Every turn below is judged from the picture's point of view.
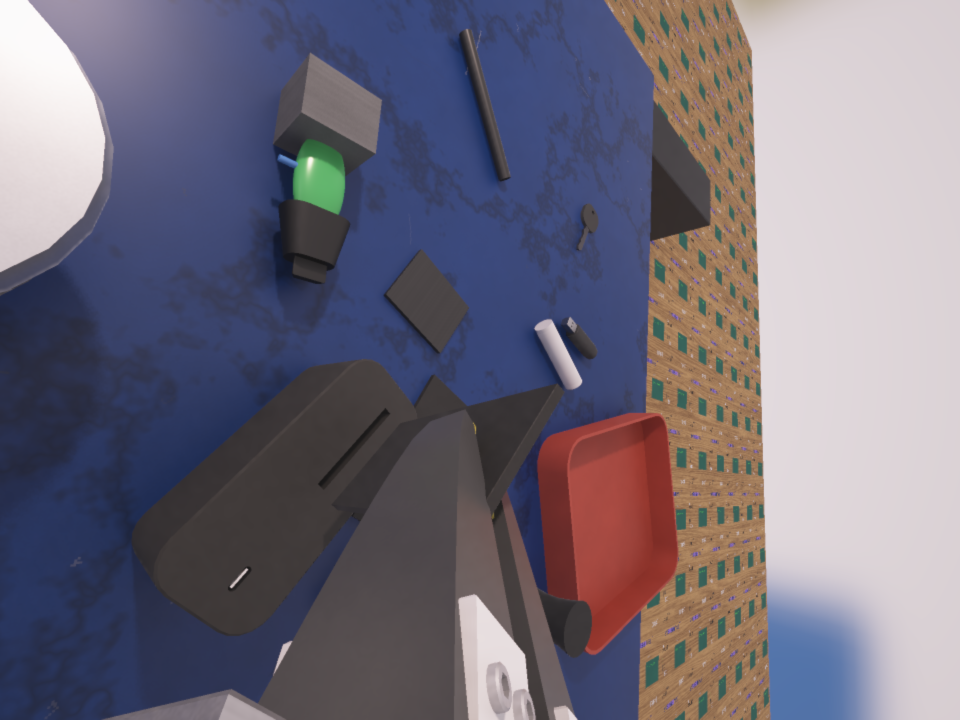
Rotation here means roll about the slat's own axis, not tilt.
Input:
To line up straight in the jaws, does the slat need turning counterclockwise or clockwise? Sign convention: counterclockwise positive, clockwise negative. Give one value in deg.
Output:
0
